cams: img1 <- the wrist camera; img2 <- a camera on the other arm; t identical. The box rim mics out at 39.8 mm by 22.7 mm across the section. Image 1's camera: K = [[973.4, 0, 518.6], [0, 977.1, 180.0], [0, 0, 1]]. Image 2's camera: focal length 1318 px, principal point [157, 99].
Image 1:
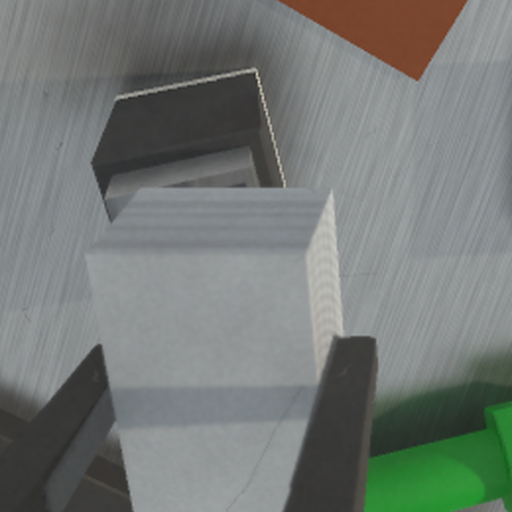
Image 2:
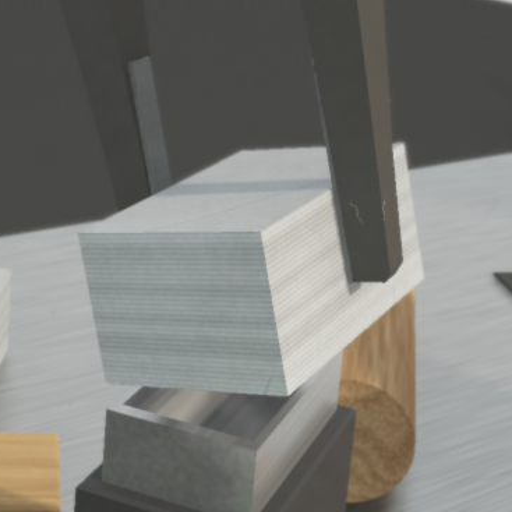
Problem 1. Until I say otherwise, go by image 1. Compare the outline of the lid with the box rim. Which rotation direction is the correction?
Counterclockwise
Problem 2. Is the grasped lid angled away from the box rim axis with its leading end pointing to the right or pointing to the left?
Right
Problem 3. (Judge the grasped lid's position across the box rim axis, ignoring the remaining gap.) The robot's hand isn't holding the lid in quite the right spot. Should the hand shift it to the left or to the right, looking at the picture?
It should shift it to the left.
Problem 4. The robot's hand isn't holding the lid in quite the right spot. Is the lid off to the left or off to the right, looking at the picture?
It's off to the right.
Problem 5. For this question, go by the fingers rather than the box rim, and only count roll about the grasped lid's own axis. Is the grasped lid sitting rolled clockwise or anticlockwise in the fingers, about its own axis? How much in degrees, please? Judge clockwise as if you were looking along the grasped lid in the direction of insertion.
1° clockwise
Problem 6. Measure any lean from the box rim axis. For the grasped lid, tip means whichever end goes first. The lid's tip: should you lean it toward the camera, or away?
away
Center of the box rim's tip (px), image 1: [210, 292]
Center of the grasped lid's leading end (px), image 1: [252, 318]
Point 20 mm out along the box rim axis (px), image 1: [208, 351]
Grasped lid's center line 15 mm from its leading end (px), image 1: [228, 373]
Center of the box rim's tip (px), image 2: [232, 375]
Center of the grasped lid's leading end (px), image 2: [274, 329]
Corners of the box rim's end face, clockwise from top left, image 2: [106, 408], [213, 314], [343, 346], [256, 451]
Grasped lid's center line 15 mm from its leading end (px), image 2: [257, 230]
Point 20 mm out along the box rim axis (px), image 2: [243, 250]
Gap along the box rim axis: 10 mm
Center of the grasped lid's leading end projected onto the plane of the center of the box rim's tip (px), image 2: [268, 390]
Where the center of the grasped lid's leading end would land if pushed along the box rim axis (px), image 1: [251, 292]
